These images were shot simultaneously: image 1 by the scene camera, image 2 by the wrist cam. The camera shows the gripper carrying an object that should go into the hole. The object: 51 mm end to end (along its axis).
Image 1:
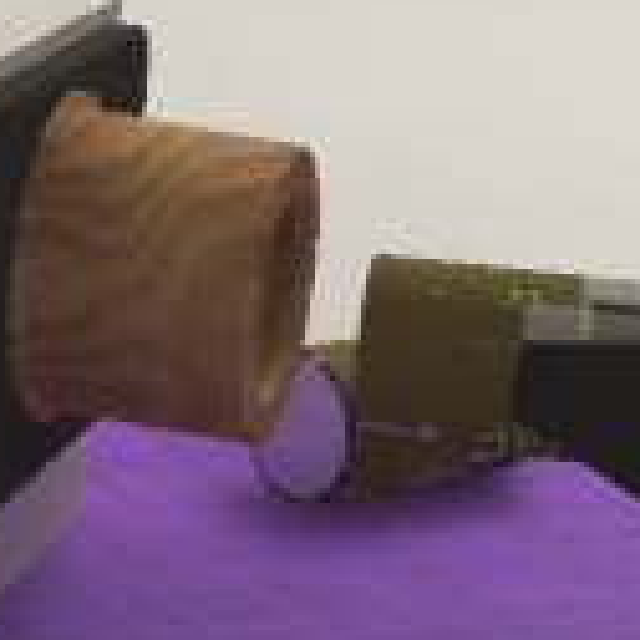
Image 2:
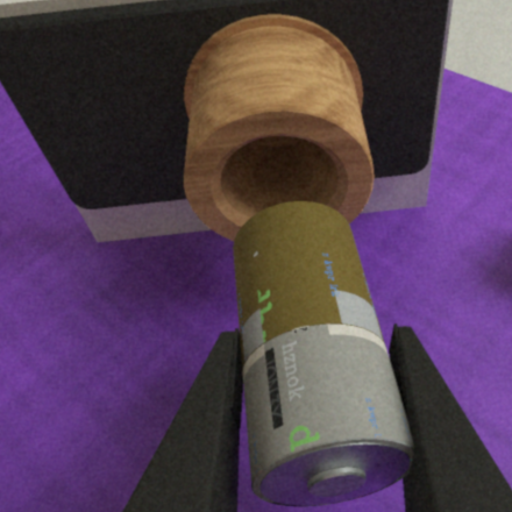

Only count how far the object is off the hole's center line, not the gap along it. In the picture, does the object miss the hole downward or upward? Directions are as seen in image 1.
It misses downward in the picture.
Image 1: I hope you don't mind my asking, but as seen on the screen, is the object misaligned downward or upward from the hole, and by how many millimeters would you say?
Downward, 4.7 mm
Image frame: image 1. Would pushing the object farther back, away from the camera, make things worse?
Yes
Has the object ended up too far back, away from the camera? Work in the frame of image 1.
Yes
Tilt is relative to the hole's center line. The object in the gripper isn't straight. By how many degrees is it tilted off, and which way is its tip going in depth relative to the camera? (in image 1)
4°, tip toward the camera
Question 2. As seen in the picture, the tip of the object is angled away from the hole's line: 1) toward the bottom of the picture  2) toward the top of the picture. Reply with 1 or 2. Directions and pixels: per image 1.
1
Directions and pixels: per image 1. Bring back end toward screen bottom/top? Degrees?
Toward screen bottom, 4°
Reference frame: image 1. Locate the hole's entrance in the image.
(283, 298)
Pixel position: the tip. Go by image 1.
(365, 346)
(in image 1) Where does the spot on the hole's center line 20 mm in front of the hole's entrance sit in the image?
(420, 322)
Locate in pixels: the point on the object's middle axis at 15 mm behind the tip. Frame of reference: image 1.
(469, 357)
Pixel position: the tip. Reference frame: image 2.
(293, 245)
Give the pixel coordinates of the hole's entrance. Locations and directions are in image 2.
(280, 189)
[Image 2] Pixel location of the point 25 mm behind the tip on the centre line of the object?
(311, 342)
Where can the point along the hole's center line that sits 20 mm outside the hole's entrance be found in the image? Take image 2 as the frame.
(284, 258)
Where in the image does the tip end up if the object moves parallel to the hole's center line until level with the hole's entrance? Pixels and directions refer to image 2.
(290, 204)
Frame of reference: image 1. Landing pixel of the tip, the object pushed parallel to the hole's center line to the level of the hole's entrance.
(282, 331)
